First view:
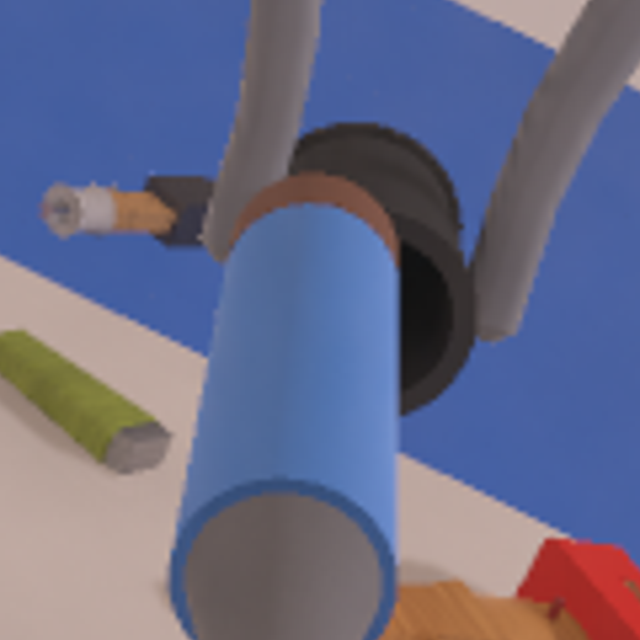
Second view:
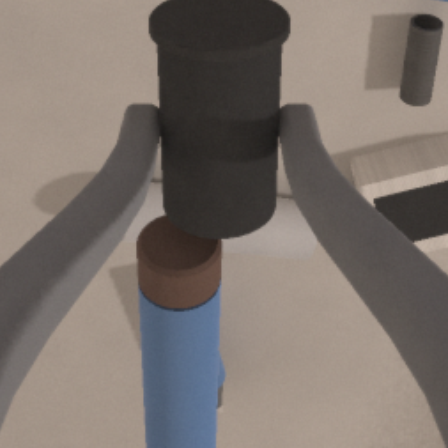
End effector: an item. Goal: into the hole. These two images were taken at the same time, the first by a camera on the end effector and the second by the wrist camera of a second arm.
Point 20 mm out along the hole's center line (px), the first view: (375, 367)

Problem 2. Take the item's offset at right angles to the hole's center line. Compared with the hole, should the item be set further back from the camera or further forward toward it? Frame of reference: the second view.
Further back

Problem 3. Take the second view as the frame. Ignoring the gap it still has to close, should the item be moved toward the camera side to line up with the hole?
No
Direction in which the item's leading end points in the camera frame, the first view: [0.05, -0.41, 0.91]
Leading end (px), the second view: (179, 240)
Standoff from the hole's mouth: 5.3 mm
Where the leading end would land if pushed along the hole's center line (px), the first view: (312, 240)

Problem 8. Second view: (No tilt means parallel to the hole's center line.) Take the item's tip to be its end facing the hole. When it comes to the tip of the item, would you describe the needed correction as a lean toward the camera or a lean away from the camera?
Away
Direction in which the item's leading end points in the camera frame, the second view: [0.02, -0.85, -0.52]
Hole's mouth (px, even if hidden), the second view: (219, 200)
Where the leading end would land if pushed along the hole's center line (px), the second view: (178, 221)
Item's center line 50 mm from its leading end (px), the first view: (297, 427)
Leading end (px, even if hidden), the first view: (313, 251)
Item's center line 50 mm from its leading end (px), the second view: (180, 382)
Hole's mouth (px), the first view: (368, 317)
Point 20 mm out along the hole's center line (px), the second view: (219, 269)
